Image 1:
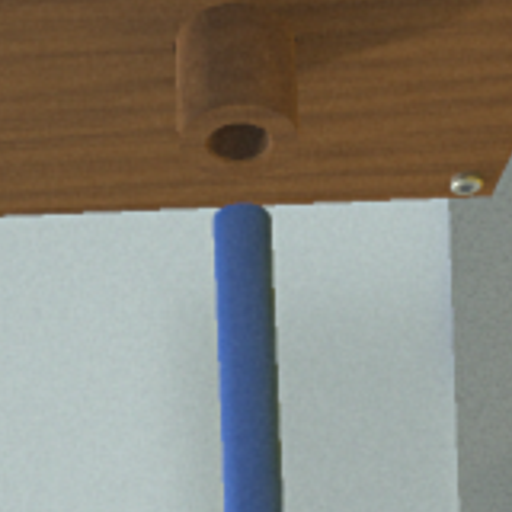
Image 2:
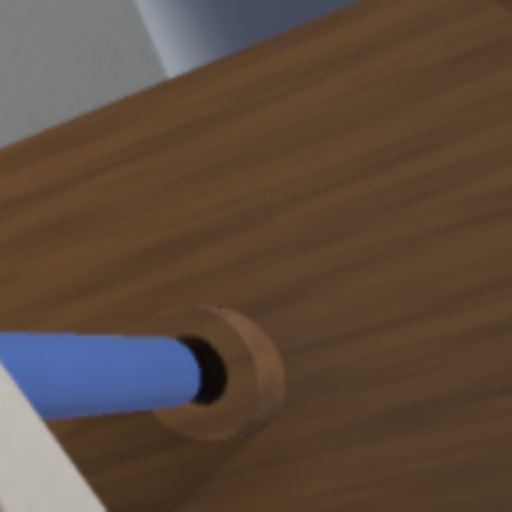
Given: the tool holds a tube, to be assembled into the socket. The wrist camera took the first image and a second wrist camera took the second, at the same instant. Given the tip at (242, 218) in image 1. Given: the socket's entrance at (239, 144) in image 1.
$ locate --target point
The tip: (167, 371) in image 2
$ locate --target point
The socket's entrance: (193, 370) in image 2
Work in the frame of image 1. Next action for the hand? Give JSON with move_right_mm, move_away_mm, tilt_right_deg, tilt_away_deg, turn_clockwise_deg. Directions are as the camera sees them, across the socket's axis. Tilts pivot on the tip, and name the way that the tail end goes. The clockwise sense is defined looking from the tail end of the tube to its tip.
{"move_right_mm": 0.0, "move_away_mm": 0.0, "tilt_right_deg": 0, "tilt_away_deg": 0, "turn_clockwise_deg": 0}
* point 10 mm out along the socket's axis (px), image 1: (242, 224)
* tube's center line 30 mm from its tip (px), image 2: (63, 374)
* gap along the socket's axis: 9.3 mm
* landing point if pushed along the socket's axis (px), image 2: (193, 370)
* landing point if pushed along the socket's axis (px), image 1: (239, 144)
